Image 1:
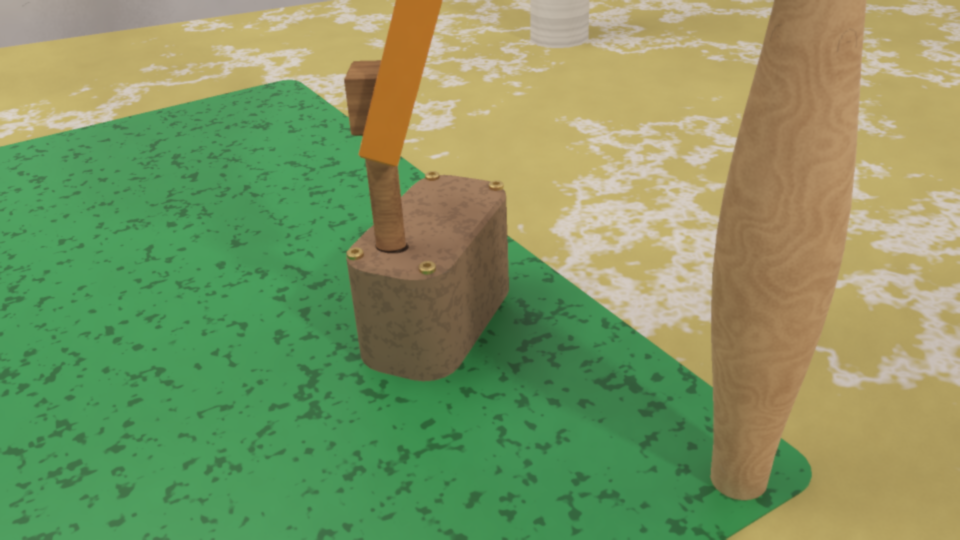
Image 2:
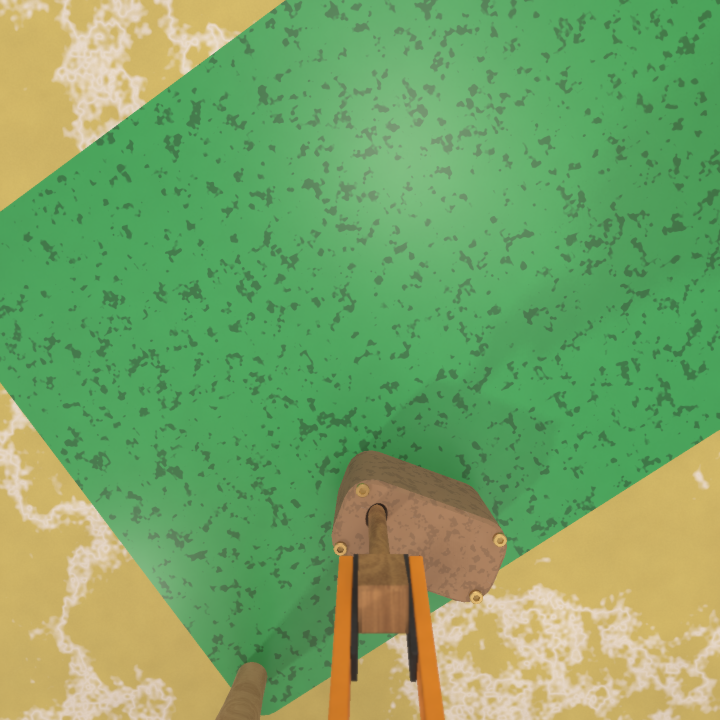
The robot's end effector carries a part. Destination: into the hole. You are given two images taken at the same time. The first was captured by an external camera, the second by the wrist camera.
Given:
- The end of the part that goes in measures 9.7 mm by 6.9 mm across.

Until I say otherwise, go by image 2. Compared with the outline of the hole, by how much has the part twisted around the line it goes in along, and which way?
Anticlockwise, 21°.
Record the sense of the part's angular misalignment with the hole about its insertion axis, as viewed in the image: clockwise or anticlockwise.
anticlockwise
